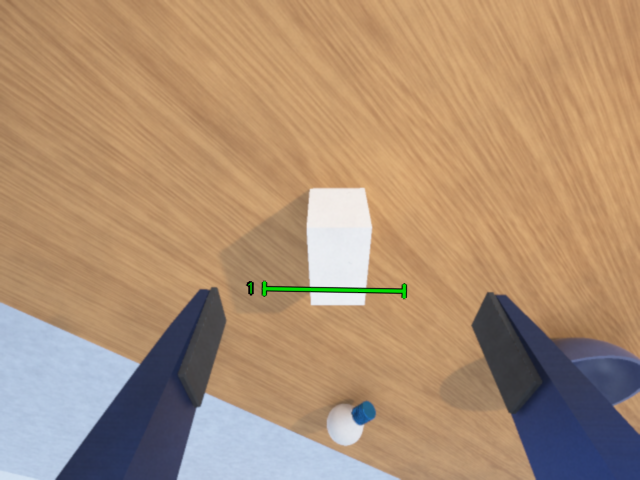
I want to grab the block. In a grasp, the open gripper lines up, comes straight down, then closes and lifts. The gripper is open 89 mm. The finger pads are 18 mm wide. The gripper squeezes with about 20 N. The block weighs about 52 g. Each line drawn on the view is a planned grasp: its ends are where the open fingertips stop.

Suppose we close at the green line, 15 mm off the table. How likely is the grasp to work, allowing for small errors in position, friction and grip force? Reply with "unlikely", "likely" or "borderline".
unlikely
